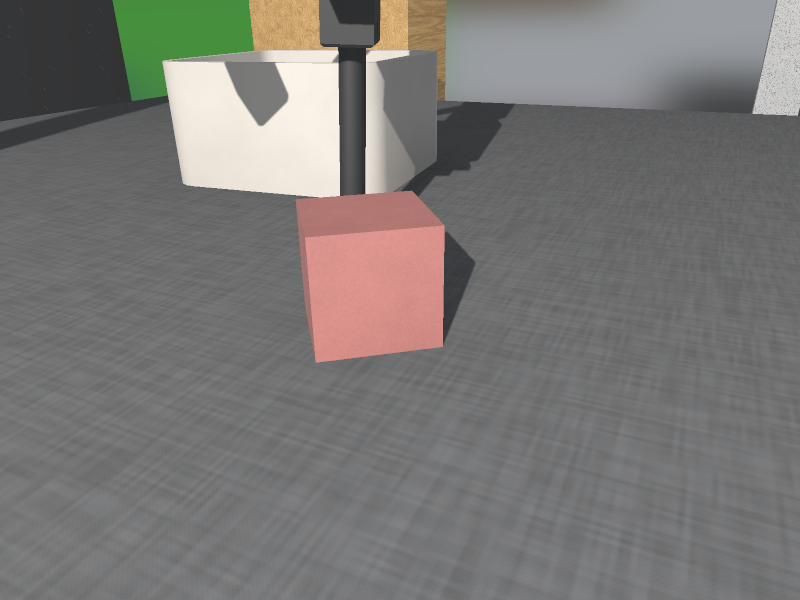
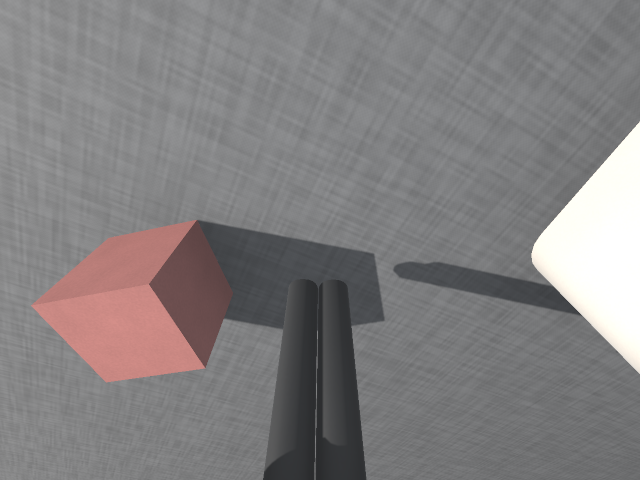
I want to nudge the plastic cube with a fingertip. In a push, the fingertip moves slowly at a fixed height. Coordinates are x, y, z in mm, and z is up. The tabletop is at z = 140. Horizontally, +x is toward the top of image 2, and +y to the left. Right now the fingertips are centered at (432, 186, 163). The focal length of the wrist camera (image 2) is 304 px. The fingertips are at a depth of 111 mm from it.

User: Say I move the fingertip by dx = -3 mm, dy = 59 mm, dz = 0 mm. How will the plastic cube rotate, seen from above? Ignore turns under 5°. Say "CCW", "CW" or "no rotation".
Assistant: CCW
